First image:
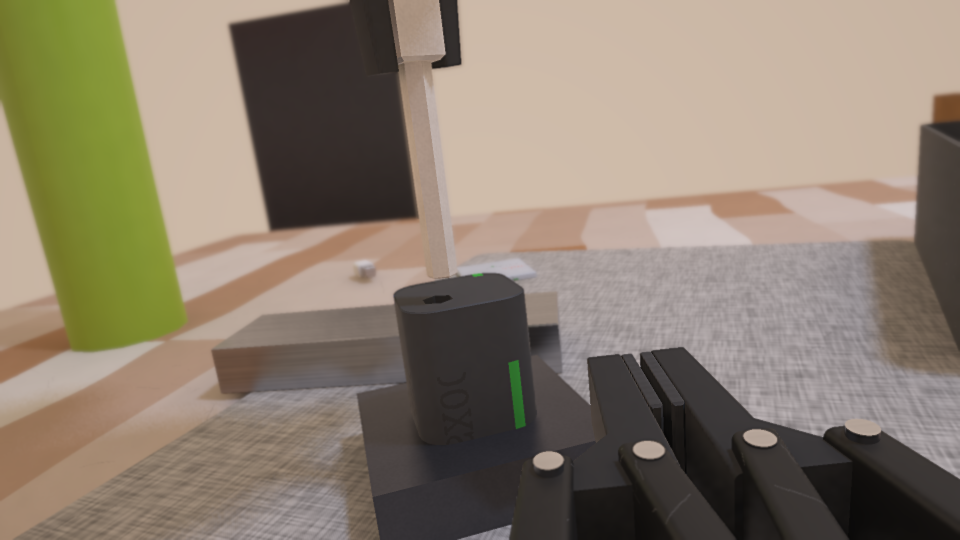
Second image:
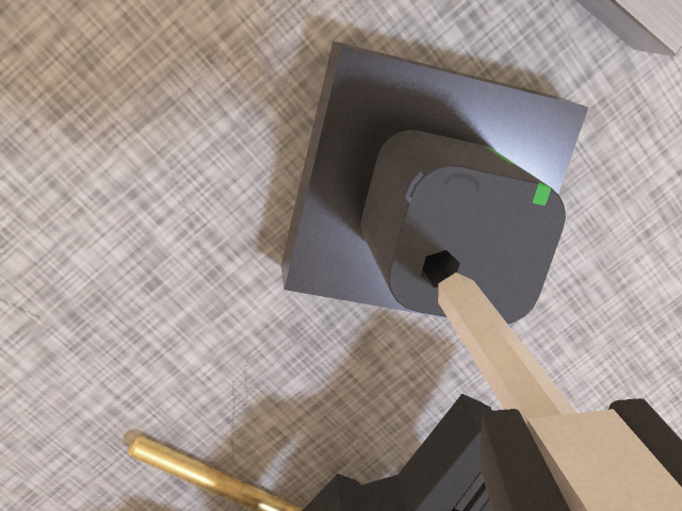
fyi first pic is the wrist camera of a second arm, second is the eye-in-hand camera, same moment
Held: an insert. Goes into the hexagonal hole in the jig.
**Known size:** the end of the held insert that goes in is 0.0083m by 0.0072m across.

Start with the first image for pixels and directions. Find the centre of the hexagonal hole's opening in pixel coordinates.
[437, 299]

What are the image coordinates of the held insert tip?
[442, 275]

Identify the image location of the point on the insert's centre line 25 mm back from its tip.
[429, 181]

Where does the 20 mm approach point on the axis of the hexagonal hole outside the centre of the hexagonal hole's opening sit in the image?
[427, 226]

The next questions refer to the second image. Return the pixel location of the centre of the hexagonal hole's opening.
[440, 269]

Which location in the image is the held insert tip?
[455, 290]

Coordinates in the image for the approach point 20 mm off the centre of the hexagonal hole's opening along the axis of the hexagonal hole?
[467, 308]

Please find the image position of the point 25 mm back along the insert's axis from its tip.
[495, 348]

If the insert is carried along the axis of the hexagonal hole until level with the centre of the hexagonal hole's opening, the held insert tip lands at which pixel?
[446, 278]

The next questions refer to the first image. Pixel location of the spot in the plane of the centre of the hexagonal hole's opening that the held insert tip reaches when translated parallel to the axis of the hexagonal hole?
[445, 299]

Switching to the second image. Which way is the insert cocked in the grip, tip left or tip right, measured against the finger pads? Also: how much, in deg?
2° left

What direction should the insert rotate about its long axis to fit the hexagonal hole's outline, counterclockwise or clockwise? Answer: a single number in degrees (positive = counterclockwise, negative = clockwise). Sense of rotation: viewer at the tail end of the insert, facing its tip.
-16

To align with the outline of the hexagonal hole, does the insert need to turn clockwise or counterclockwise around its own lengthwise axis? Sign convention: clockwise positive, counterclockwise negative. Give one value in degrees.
16

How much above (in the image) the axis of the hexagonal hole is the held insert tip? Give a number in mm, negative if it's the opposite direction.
-2.1

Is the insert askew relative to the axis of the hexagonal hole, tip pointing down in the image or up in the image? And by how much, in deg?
0°

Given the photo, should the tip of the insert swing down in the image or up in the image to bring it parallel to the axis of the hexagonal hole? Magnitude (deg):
0°

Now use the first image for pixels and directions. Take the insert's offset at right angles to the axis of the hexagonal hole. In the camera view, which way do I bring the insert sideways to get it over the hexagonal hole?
To the left

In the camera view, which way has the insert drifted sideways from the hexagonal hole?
To the right
